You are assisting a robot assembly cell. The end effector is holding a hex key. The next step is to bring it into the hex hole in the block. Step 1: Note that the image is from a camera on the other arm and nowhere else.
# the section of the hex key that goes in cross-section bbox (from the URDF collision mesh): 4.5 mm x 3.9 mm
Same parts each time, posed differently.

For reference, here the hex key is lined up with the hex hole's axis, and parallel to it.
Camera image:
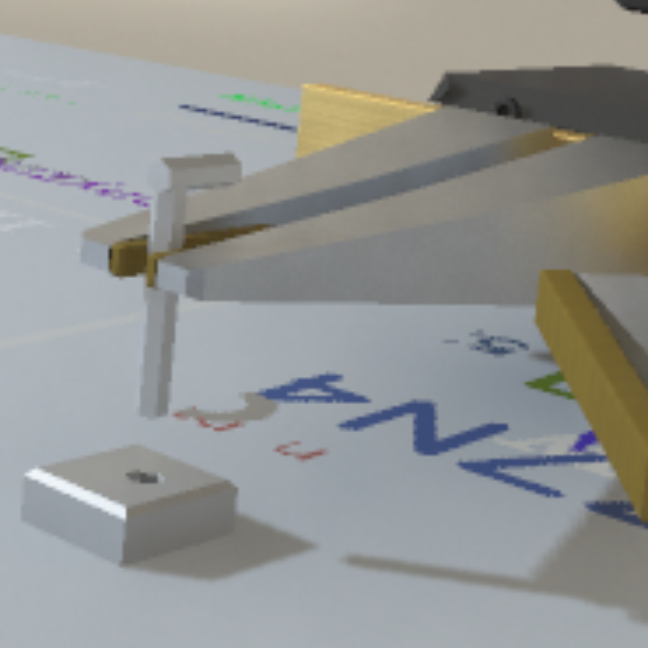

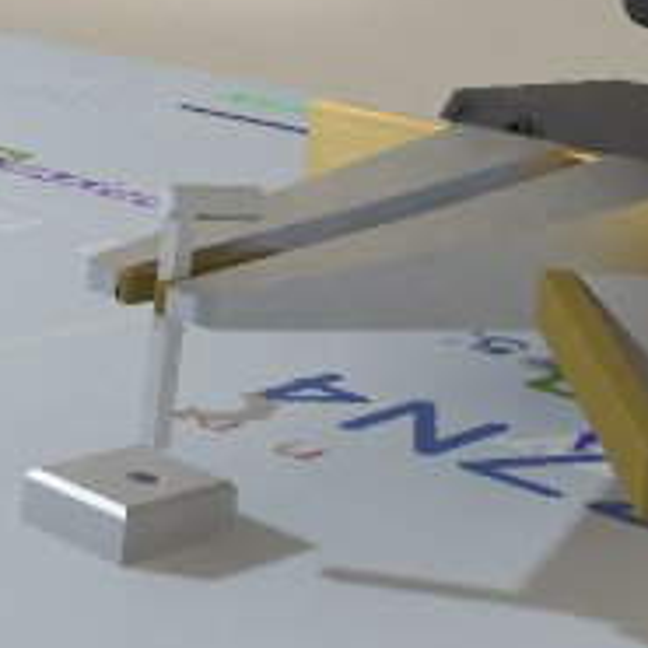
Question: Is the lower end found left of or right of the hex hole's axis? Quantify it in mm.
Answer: Right, 0.8 mm
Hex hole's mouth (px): (145,477)
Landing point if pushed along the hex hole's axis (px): (150,492)
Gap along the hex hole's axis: 6.0 mm

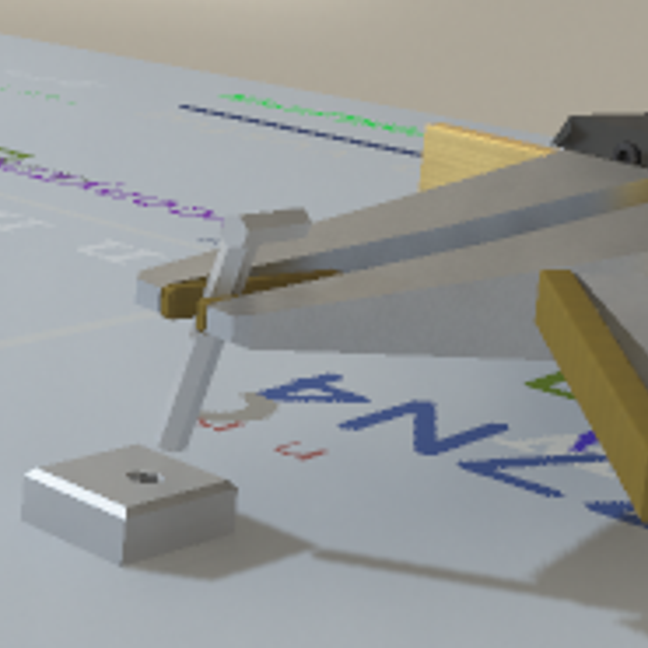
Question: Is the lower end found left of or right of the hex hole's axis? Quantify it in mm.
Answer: Right, 2.7 mm
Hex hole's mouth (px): (145,477)
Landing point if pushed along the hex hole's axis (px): (166,478)
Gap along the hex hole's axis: 4.4 mm

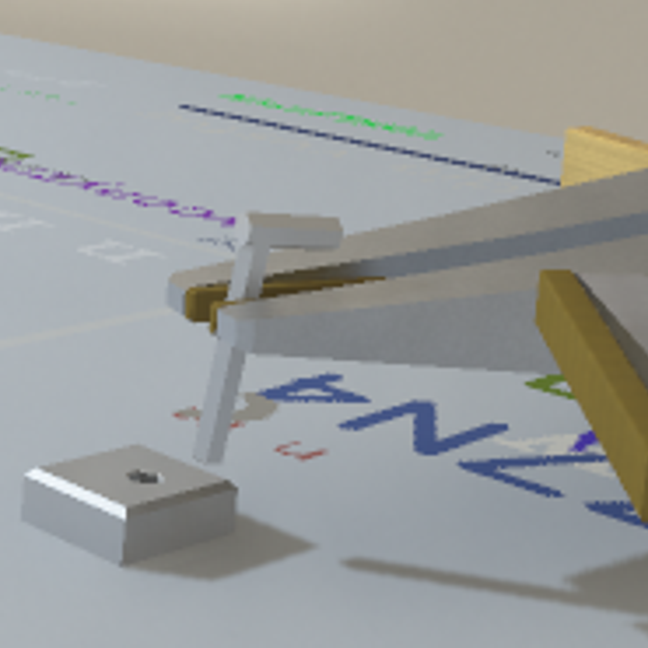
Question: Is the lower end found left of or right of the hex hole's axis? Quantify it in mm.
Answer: Right, 7.6 mm
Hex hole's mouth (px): (145,477)
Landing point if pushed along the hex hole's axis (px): (204,487)
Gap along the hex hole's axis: 3.8 mm

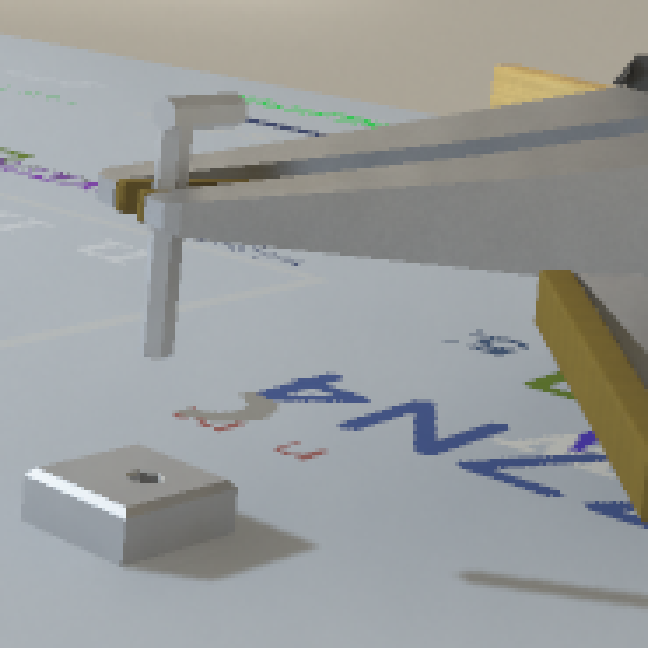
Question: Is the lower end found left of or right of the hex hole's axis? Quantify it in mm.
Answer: 0.0 mm
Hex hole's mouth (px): (145,477)
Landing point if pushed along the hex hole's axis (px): (145,476)
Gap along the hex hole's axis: 16.1 mm

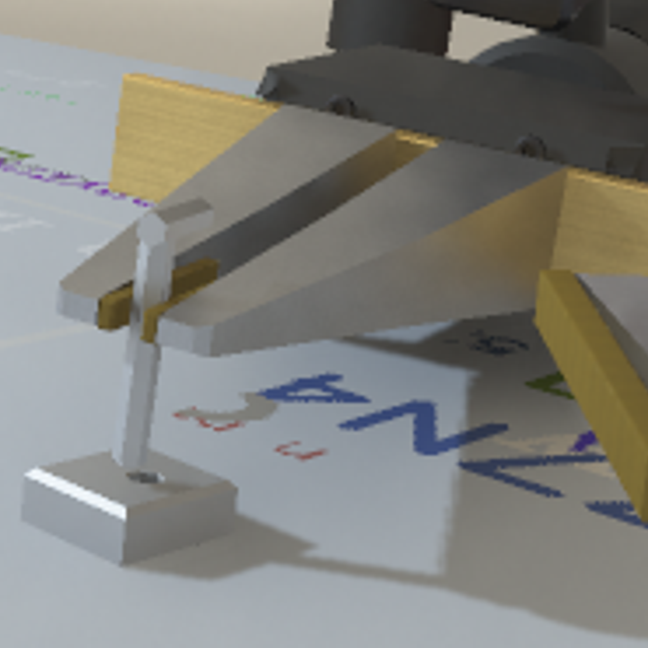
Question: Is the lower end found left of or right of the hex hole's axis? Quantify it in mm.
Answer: Left, 2.3 mm
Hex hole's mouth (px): (145,477)
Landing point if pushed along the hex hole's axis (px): (126,481)
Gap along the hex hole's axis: 2.5 mm

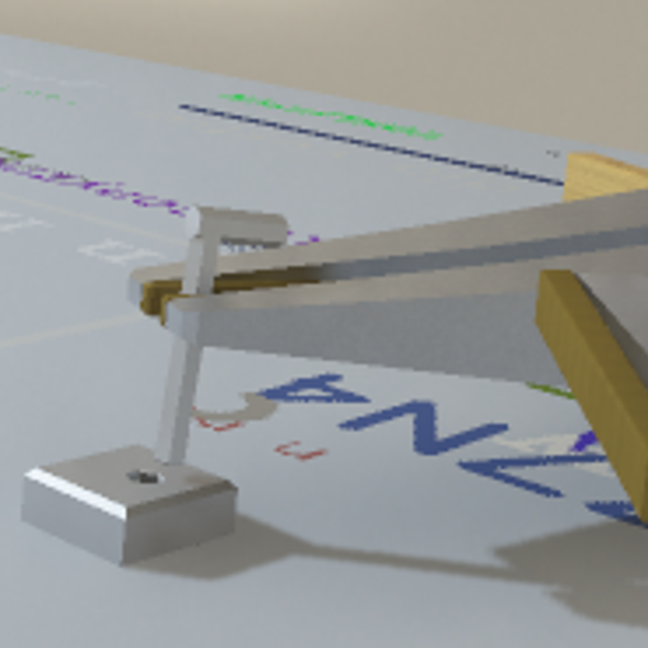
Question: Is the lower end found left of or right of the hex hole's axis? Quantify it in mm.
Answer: Right, 2.8 mm
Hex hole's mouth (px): (145,477)
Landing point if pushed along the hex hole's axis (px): (167,477)
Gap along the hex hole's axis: 2.1 mm

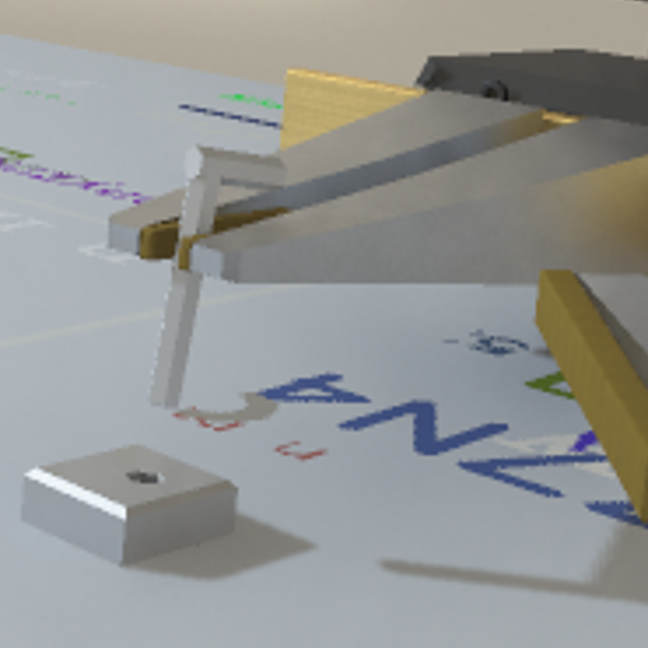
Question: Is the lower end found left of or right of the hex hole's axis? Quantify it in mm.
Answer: Right, 1.4 mm
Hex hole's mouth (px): (145,477)
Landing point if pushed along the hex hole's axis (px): (156,479)
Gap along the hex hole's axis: 9.9 mm
